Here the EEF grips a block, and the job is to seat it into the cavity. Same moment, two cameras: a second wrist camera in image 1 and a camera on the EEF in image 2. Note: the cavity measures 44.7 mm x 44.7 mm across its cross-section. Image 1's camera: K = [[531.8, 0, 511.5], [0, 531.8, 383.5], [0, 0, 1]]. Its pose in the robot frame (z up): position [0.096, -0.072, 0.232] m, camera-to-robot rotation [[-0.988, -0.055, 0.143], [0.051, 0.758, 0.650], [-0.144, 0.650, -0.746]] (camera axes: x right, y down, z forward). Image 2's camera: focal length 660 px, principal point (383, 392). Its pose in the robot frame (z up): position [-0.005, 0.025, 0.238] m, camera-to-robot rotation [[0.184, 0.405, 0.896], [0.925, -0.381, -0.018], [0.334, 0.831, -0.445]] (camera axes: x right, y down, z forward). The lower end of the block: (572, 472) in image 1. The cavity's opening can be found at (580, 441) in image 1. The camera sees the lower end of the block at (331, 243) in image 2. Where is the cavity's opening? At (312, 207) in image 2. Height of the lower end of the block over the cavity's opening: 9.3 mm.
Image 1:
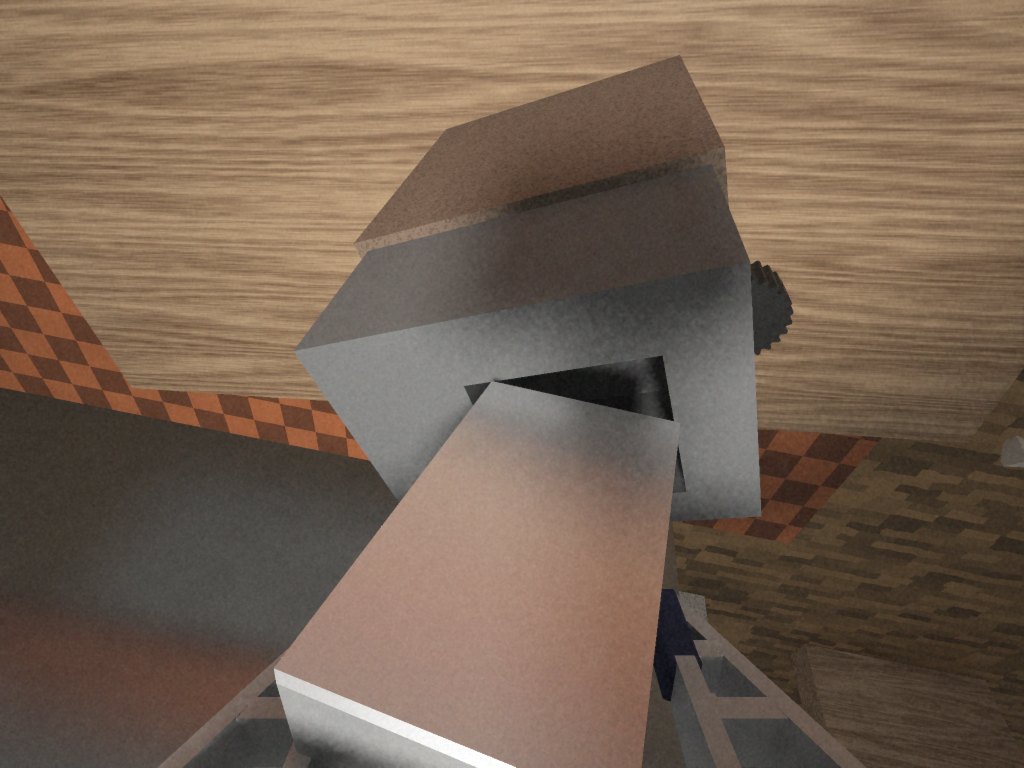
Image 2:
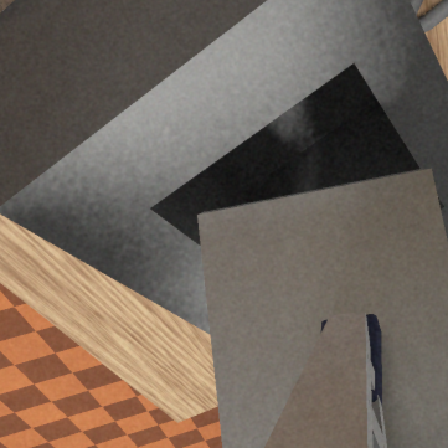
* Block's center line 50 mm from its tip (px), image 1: (498, 669)
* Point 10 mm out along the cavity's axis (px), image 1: (578, 473)
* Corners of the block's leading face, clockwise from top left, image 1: (496, 383), (675, 423), (641, 555), (490, 512)
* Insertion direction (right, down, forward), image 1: [0.14, -0.65, 0.75]
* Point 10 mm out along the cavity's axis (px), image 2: (326, 243)
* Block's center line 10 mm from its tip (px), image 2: (339, 289)
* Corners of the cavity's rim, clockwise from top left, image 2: (149, 208), (354, 62), (444, 207), (283, 307)
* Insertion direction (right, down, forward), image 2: [-0.33, -0.83, 0.44]
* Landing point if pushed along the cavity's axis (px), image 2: (317, 210)
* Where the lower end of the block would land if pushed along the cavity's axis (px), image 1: (574, 443)
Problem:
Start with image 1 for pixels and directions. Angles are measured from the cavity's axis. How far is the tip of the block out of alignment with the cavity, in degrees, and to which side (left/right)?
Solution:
10.2 degrees, right
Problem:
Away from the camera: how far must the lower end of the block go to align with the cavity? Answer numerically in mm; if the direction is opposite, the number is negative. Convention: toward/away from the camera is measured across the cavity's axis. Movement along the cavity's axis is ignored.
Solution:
-0.8
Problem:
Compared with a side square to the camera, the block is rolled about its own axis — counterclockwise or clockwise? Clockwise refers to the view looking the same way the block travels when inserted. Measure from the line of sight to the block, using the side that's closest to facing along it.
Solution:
Counterclockwise
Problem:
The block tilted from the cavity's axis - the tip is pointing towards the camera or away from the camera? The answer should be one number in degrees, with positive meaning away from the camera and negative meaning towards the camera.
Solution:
11.4
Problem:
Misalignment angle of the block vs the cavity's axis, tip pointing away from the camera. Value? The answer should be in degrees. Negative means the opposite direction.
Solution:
11.4
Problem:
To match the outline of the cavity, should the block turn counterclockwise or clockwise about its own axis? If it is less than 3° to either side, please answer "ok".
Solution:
Counterclockwise
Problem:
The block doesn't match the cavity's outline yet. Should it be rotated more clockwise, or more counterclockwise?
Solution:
It should be rotated more counterclockwise.
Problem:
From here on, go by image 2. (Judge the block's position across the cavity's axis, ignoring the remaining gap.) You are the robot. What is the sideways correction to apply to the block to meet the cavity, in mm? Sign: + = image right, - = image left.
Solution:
-0.8 mm
